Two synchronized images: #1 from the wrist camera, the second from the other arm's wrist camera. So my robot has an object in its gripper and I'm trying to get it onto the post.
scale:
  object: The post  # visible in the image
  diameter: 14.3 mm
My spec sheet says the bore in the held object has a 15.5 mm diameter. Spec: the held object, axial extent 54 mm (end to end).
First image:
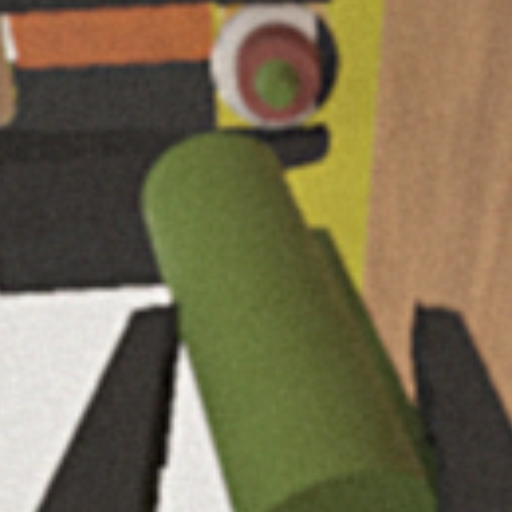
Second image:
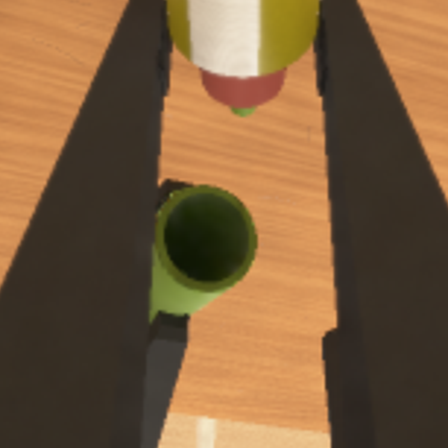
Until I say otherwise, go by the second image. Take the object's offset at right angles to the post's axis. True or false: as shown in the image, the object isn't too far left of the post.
False

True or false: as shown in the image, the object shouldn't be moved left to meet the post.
True

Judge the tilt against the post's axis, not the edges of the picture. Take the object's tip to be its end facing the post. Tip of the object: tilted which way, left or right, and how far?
16° to the right

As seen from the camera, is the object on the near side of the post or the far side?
near

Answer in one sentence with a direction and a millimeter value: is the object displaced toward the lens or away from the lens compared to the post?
It is displaced 8.5 mm toward the lens.

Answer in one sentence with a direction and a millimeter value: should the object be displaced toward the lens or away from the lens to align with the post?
It should be displaced 8.5 mm away from the lens.

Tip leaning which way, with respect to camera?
Toward the camera.

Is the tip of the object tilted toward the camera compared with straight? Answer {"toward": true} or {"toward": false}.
{"toward": true}
